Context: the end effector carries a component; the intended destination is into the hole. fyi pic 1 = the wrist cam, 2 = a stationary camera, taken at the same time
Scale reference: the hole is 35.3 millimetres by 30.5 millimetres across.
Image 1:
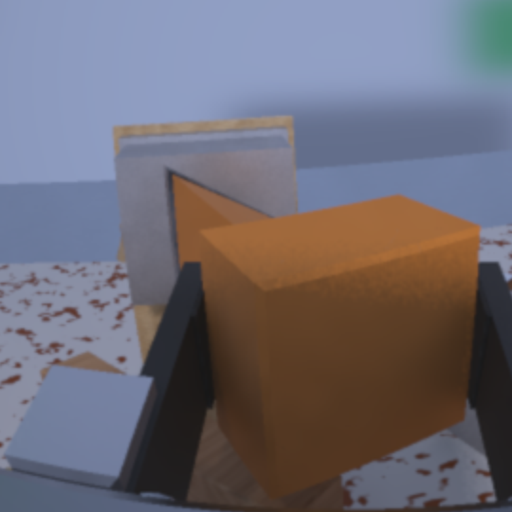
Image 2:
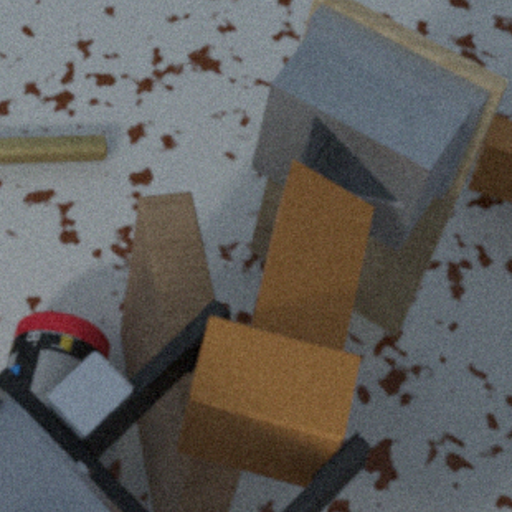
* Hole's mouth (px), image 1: (209, 229)
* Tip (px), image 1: (207, 225)
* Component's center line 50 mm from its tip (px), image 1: (299, 303)
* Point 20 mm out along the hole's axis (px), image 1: (210, 253)
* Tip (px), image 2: (314, 191)
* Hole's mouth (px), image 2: (335, 169)
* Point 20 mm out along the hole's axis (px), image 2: (300, 218)
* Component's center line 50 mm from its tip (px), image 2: (277, 353)
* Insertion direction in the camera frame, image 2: [0.57, -0.67, 0.47]
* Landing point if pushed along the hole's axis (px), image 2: (338, 158)
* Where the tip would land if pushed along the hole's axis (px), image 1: (207, 211)

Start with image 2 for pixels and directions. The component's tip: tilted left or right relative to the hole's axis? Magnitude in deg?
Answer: Left, 19°

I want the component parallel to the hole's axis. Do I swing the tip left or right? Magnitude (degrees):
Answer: Right, 19°

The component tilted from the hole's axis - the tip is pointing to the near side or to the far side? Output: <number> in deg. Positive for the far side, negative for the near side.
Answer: 0

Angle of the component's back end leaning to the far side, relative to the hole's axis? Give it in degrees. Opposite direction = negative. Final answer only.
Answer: 0

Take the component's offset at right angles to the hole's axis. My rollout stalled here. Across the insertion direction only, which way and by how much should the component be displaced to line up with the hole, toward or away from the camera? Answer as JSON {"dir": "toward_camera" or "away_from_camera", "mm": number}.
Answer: {"dir": "away_from_camera", "mm": 5}
